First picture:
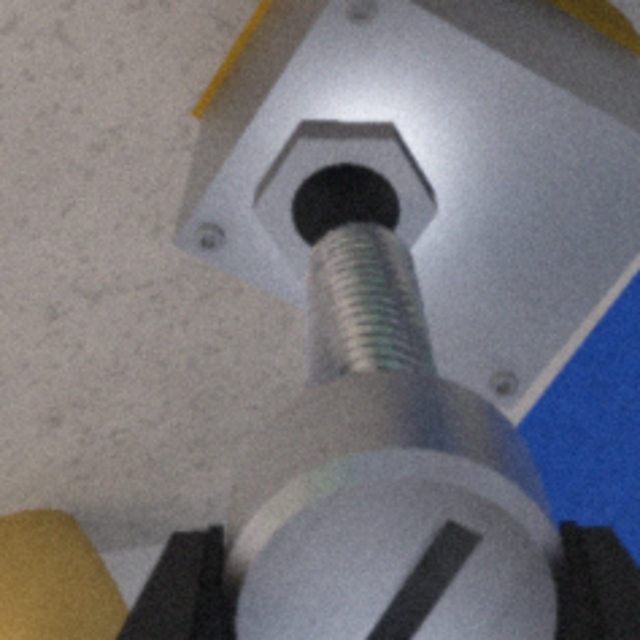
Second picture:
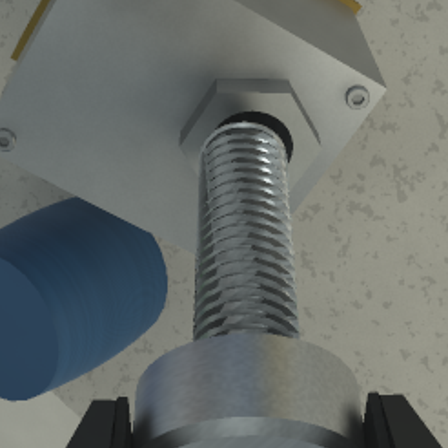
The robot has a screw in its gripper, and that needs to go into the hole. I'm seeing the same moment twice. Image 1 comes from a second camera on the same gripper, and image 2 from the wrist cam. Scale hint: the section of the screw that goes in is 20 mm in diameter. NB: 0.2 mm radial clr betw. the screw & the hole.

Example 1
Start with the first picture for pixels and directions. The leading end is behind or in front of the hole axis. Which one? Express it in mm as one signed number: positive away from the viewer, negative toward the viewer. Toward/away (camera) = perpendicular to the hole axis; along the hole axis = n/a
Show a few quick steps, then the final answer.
The first picture: leading end at (360, 271), hole at (345, 211)
The second picture: leading end at (243, 154), hole at (251, 148)
Let g be the gap along the axis, d the offset away from the first picture's camera, and s the offset to the right in the first picture
s ≈ 2.3 mm
In the first picture it looks 10.6 mm out along the axis: 0.53 g + 0.85 d - 0.01 s = 10.6
In the second picture it looks 1.1 mm out along the axis: 0.5 g - 0.86 d - 0.07 s = 1.1
Solving: g = 11.6 mm, d = 5.3 mm
=> 5.3

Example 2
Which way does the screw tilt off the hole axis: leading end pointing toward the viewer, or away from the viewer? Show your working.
If it were straight, the screw would be seen about 35° from end-on
It's seen about 25° from end-on
Its back end leans 35 - 25 = 10° toward the viewer, so its leading end points away from the viewer
=> Away

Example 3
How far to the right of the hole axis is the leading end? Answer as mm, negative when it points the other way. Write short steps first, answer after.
Leading end at (360, 271), hole at (345, 211)
Gap along the axis ≈ 11.6 mm
Pushed straight in, it lands at (358, 235)
Its miss has a component of 12.3 px to the right
Scale that way ≈ 5.35 px/mm
Offset = 12.3 / 5.35 = 2.3 mm
=> 2.3

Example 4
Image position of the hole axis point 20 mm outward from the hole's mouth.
(346, 275)

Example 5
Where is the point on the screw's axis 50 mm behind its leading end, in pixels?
(377, 434)

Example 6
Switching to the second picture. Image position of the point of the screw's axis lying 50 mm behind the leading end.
(246, 327)

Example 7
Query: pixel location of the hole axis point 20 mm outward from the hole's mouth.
(255, 193)

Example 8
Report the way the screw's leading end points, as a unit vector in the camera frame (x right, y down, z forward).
[0.00, -0.52, 0.85]

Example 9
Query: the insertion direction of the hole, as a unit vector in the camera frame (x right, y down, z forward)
[-0.02, -0.37, 0.93]

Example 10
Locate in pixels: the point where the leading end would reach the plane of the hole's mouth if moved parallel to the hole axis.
(241, 129)

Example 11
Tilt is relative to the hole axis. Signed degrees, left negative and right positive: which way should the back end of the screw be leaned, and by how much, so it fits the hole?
+2°

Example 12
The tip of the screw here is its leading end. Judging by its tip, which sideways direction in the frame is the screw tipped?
Right
